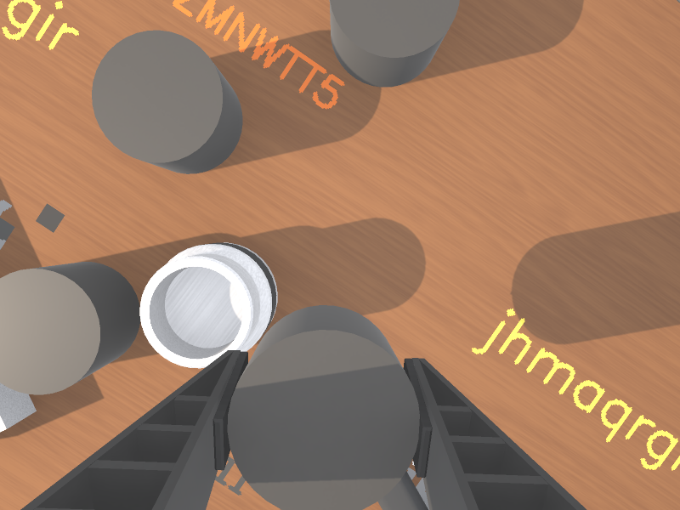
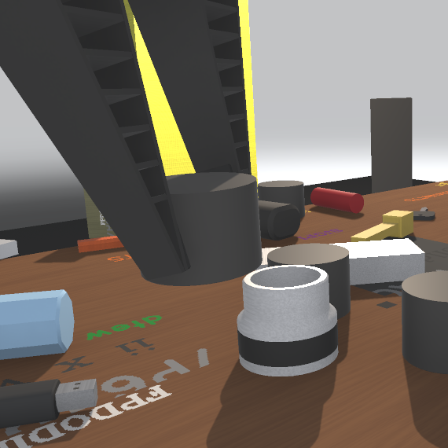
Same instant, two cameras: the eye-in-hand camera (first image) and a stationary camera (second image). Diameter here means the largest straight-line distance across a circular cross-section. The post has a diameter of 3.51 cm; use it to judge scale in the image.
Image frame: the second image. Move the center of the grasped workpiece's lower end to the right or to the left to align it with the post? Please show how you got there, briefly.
Leading end at [203, 266], post at [285, 276]
Gap along the axis ≈ 15.5 mm
Pushed straight on, it lands at [206, 308]
Its miss has a component of 80.7 px to the left
Scale that way ≈ 2.68 px/mm
Offset = 80.7 / 2.68 = 30.1 mm
Final answer: right
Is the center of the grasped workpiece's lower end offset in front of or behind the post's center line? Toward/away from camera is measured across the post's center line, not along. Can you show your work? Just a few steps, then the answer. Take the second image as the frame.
The second image: leading end at [203, 266], post at [285, 276]
The first image: leading end at [324, 377], post at [195, 312]
Let g be the gap along the axis, d the offset away from the second image's camera, and s the offset to the right in the second image
s ≈ -30.1 mm
In the second image it looks 5.4 mm out along the axis: 0.96 g + 0.29 d + 0.02 s = 5.4
In the first image it looks -19.5 mm out along the axis: 0.35 g + 0.93 d - 0.11 s = -19.5
Solving: g = 15.4 mm, d = -30.3 mm
Final answer: in front
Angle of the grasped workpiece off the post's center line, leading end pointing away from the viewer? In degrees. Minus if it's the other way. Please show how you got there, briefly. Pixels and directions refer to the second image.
If it were straight, the grasped workpiece would be seen about 74° from end-on
It's seen about 73° from end-on
Its back end leans 74 - 73 = 1° toward the viewer, so its leading end points away from the viewer
Final answer: 1
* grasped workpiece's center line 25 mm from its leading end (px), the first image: [324, 415]
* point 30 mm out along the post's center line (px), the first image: [156, 336]
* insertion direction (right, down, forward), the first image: [-0.01, -0.05, 1.00]
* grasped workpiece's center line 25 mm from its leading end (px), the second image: [196, 195]
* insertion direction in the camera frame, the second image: [0.01, 0.98, 0.20]
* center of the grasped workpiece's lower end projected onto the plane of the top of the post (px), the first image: [325, 361]
